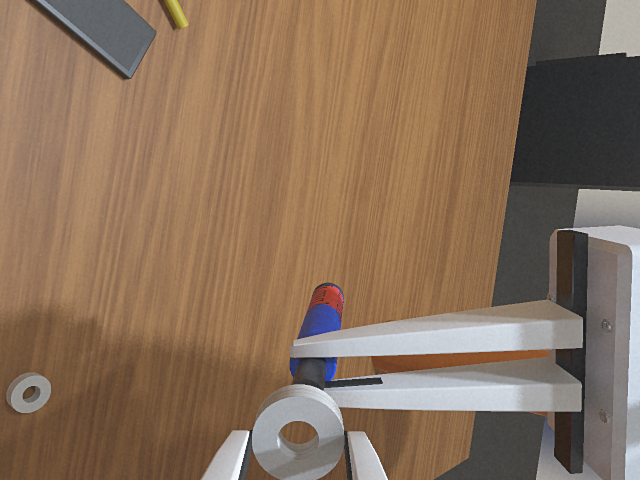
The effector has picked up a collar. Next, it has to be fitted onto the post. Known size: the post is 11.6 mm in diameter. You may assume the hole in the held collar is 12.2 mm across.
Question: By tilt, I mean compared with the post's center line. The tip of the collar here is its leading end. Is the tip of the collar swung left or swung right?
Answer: It's swung left.
